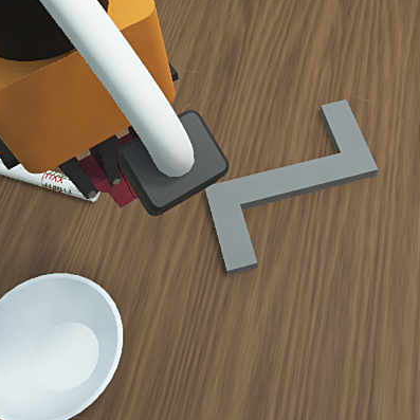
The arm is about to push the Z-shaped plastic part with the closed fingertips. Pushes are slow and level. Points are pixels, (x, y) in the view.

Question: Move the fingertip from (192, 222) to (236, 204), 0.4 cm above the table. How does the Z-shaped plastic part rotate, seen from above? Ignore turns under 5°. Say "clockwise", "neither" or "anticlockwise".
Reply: neither
